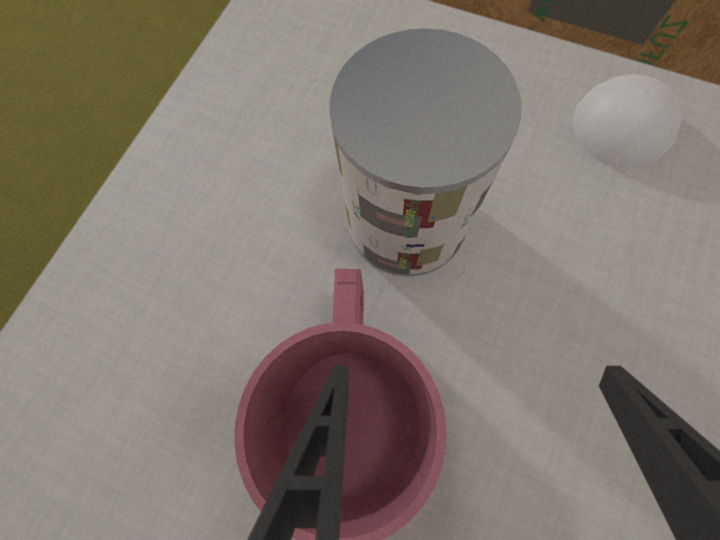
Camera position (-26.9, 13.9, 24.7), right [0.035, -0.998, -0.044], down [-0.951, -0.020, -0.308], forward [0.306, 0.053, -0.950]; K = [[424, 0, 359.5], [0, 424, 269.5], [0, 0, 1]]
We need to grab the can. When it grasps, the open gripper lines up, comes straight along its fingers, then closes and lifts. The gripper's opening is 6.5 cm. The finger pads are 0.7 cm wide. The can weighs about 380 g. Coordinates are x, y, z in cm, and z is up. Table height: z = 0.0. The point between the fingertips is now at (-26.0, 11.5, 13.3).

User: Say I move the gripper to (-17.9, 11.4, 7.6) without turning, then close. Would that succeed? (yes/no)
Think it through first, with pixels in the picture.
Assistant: Open fingertips: (366, 199) and (513, 196)
Their height above the table: 7.6 cm
Way in: a finger hits the can at (364, 198).
Answer: no

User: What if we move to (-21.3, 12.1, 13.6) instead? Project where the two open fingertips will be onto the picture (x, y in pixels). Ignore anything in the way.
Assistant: (332, 208) and (559, 205)

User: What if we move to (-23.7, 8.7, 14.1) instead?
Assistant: (457, 286) and (718, 284)

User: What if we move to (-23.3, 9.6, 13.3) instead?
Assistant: (417, 278) and (657, 276)

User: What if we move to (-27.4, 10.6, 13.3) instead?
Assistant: (380, 430) and (646, 433)

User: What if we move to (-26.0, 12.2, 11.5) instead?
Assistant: (327, 378) and (545, 379)

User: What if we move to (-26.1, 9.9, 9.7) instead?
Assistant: (399, 385) and (594, 386)

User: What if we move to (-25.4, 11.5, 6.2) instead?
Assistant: (360, 372) and (514, 372)
